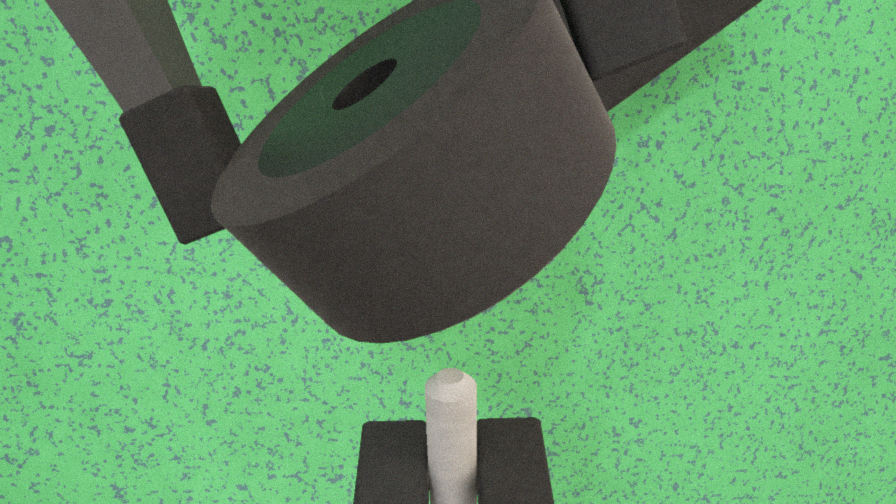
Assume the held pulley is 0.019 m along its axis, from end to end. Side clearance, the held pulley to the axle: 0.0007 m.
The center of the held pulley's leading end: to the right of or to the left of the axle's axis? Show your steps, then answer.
Leading end at (455, 207), axle at (450, 375)
Gap along the axis ≈ 24.1 mm
Pushed straight on, it lands at (458, 367)
Its miss has a component of 7.9 px right
Scale that way ≈ 7.08 px/mm
Offset = 7.9 / 7.08 = 1.1 mm
Answer: right
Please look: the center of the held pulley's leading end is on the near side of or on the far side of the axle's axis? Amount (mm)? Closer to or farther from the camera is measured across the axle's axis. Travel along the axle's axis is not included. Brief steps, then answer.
Leading end at (455, 207), axle at (450, 375)
Gap along the axis ≈ 24.1 mm
Pushed straight on, it lands at (458, 367)
Its miss has a component of 8.2 px to the far side
Scale that way ≈ 4.08 px/mm
Offset = 8.2 / 4.08 = 2.0 mm
Answer: 2.0 mm to the far side
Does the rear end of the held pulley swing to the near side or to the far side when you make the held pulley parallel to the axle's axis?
far side
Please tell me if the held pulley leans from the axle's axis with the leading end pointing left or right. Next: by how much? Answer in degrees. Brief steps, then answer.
Leading end at (455, 207)
10 mm back along its center line: (411, 147)
If it were straight, that would be at (453, 128)
The difference has a component of 42.5 px left
At about 8.38 px/mm, that's 42.5 / 8.38 = 5.1 mm
Its rear end leans asin(5.1 / 10) = 31° that way, so its leading end points right
Answer: 31° right
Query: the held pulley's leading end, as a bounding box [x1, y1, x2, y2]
[320, 97, 618, 346]
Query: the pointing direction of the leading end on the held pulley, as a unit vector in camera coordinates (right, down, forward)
[0.52, 0.66, 0.53]
